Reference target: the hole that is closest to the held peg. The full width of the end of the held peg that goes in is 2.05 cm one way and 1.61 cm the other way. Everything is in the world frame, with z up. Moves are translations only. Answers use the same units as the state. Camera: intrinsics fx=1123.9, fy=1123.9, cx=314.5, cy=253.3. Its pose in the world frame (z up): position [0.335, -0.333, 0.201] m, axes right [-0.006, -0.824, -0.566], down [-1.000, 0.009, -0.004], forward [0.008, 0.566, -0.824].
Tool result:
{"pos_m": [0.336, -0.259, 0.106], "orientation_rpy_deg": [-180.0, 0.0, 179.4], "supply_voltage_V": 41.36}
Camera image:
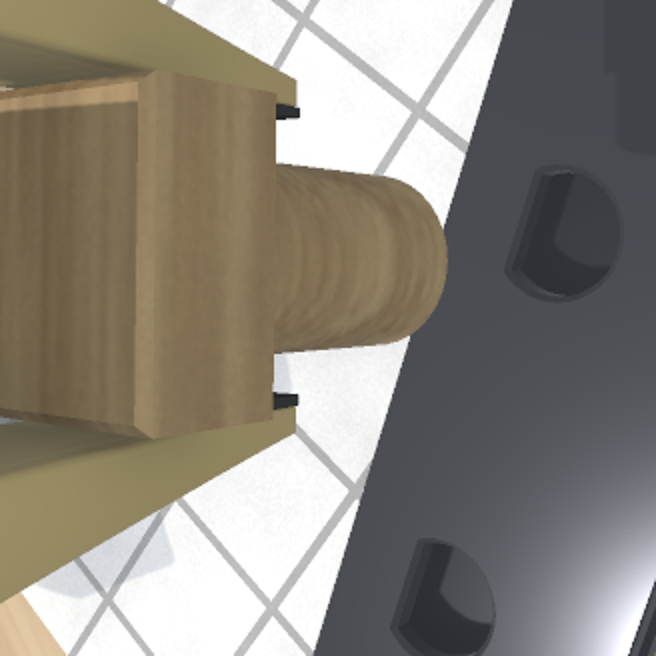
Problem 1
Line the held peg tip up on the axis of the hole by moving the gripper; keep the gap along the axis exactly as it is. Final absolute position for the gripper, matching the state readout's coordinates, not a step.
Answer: [0.340, -0.258, 0.106]
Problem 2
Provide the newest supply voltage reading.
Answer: 41.36 V
